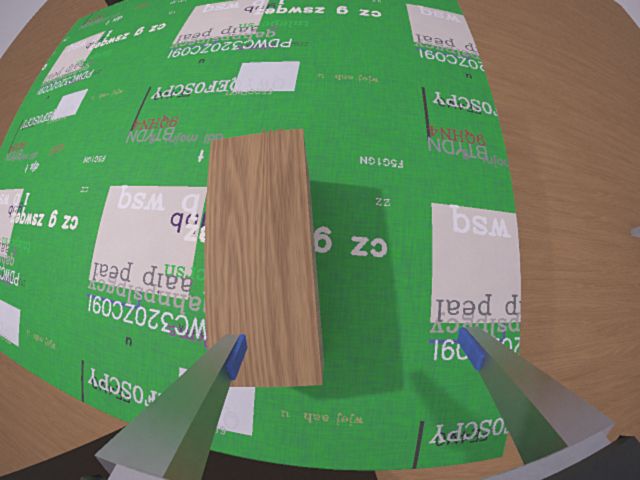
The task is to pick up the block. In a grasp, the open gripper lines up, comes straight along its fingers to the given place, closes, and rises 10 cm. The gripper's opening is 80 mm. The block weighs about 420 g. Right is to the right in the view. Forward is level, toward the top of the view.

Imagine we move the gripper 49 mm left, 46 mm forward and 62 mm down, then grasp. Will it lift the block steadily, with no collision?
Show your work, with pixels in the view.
Open fingertips: (201, 253) and (330, 251)
Their height above the table: 60 mm
Way in: clear.
The fingers overlap it by 20 mm from their tips.
Width at the pads: 61 mm
Once gripped, the pads press on it head-on.
Weight: about 420 g
Center of mass: (268, 261)
The pads can hold that.
Answer: Yes.

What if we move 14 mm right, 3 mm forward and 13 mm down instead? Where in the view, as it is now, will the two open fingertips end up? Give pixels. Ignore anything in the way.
(287, 333) and (472, 324)

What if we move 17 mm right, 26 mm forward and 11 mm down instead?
(295, 276) and (477, 270)

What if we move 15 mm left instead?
(210, 338) and (422, 337)

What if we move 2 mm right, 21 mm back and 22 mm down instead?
(264, 382) and (441, 375)
